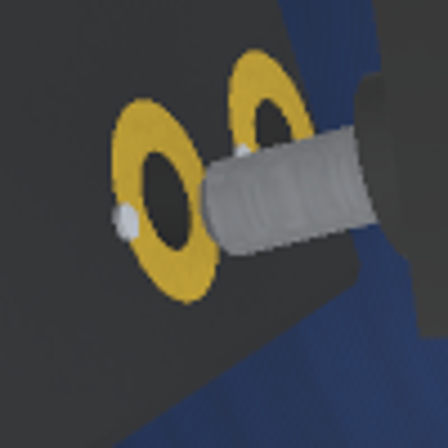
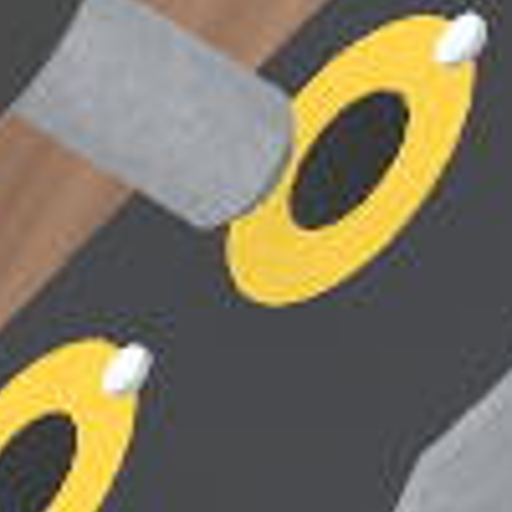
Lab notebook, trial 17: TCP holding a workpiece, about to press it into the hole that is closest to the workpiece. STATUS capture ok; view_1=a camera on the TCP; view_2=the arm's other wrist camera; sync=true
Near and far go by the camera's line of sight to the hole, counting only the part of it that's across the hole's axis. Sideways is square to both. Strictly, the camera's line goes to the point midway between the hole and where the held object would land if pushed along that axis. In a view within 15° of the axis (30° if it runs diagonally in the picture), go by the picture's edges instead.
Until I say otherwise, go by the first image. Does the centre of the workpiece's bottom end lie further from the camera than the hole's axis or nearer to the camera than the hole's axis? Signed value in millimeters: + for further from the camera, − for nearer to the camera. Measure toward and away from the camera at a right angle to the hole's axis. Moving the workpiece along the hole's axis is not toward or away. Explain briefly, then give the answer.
The first image: tip at (213, 212), hole at (165, 200)
The second image: tip at (258, 170), hole at (348, 159)
Let g be the gap along the axis, d the offset away from the first image's camera, and s the offset downward in the first image
s ≈ 1.3 mm
In the first image it looks 2.4 mm out along the axis: 0.9 g + 0.45 d = 2.4
In the second image it looks 2.1 mm across the axis (down is positive): 0.92 d - 0.39 s = 2.1
Solving: g = 1.2 mm, d = 2.8 mm
Answer: 2.8
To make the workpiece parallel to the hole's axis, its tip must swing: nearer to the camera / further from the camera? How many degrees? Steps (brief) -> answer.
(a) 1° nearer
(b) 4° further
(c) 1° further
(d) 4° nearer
If it were straight, the workpiece would be seen about 64° from end-on
It's seen about 68° from end-on
Its tail end leans 68 - 64 = 4° further from the camera, so its tip points nearer to the camera
Answer: b
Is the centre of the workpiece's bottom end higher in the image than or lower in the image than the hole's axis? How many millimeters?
lower, 1.3 mm
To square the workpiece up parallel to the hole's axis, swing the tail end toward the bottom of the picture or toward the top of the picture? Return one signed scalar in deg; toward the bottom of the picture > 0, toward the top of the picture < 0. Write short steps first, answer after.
Tip at (213, 212)
10 mm back along its center line: (375, 171)
If it were straight, that would be at (370, 169)
The difference has a component of 3.3 px toward the bottom of the picture
At about 18.11 px/mm, that's 3.3 / 18.11 = 0.2 mm
Its tail end leans asin(0.2 / 10) = 1° that way, so its tip points toward the top of the picture
Answer: -1
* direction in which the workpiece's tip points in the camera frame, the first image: [-0.90, 0.20, 0.39]
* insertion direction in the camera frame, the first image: [-0.87, 0.21, 0.45]
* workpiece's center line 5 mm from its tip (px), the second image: (146, 100)
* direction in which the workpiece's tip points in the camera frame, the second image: [0.84, 0.48, 0.26]
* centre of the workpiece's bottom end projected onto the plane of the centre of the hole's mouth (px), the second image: (285, 190)
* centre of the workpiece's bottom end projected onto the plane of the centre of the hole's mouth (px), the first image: (193, 217)
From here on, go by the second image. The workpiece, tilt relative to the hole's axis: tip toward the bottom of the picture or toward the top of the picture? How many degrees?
up, 3°
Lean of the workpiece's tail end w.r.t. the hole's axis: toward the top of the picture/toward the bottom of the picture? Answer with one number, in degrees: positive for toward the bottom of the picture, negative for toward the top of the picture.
3
